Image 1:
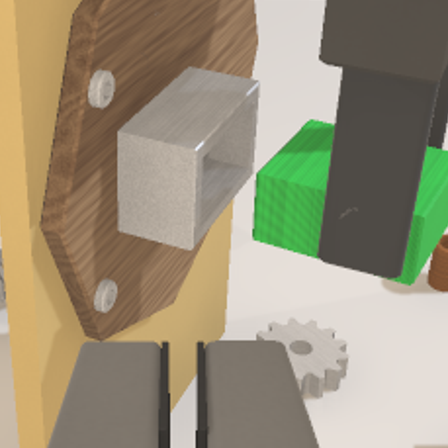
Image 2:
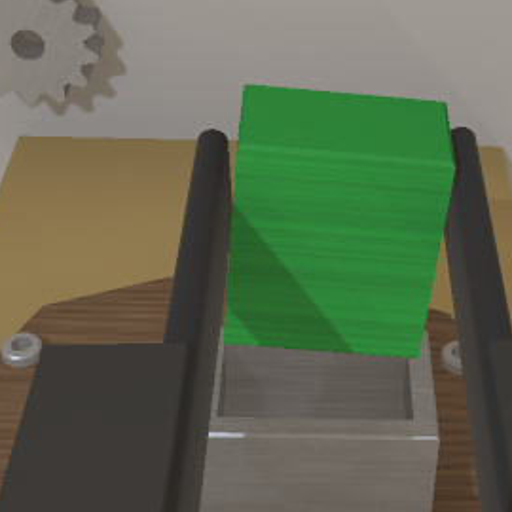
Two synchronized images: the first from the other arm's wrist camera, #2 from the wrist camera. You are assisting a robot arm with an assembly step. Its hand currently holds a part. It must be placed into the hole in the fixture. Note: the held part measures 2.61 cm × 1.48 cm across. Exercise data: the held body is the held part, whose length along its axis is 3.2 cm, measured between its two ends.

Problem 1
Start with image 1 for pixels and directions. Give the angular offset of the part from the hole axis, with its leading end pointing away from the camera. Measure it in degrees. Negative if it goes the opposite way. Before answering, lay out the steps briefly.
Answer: If it were straight, the part would be seen about 75° from end-on
It's seen about 71° from end-on
Its back end leans 75 - 71 = 4° nearer to the camera, so its leading end points further from the camera
Answer: 4

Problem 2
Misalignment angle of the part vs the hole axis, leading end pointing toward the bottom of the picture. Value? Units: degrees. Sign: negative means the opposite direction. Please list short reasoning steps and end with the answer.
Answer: Leading end at (280, 177)
30 mm back along its center line: (428, 215)
If it were straight, that would be at (431, 212)
The difference has a component of 3.5 px toward the bottom of the picture
At about 5.34 px/mm, that's 3.5 / 5.34 = 0.7 mm
Its back end leans asin(0.7 / 30) = 1° that way, so its leading end points toward the top of the picture
Answer: -1

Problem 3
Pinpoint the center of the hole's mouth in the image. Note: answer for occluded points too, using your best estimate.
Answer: (227, 163)

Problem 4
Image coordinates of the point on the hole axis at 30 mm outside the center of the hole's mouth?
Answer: (371, 197)

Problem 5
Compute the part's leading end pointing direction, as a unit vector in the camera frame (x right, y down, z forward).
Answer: [-0.87, -0.27, 0.41]

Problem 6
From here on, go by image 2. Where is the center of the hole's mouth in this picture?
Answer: (315, 378)

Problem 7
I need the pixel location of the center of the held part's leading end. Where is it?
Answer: (321, 317)

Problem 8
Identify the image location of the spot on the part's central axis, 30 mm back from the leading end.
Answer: (344, 135)

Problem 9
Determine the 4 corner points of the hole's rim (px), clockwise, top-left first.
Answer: (224, 340), (407, 343), (413, 420), (216, 417)

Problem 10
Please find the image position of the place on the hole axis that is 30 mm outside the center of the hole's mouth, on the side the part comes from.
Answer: (320, 208)

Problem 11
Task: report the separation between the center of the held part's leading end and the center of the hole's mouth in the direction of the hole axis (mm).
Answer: 11.6 mm

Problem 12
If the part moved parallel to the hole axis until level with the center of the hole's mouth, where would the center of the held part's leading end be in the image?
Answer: (319, 379)

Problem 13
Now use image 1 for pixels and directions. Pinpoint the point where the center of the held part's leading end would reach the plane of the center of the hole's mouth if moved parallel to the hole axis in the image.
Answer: (226, 164)

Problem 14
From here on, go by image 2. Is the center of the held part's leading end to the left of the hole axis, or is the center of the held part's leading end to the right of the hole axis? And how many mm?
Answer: Right, 0.5 mm

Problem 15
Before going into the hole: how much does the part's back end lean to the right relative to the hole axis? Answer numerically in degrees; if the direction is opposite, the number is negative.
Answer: 4
